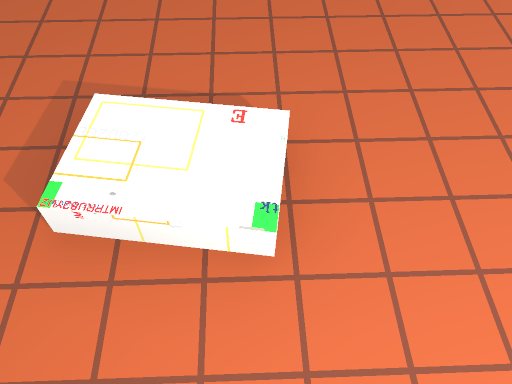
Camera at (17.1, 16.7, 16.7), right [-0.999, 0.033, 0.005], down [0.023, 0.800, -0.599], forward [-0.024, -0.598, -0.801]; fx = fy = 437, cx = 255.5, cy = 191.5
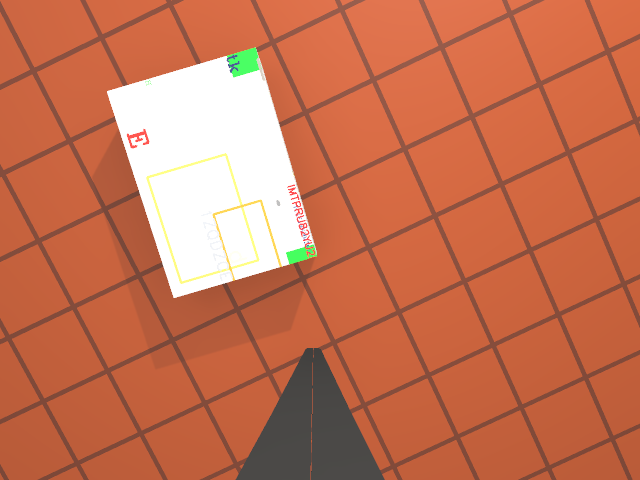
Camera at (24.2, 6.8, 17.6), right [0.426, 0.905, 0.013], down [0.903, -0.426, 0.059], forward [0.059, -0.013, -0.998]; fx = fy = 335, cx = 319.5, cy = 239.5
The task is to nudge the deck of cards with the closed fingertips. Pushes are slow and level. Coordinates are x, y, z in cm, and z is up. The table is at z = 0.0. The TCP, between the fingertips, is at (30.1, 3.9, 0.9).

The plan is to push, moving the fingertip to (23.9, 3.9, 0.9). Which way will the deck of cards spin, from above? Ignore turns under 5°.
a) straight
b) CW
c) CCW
a

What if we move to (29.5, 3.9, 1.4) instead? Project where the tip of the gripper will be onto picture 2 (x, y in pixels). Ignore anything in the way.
(307, 343)
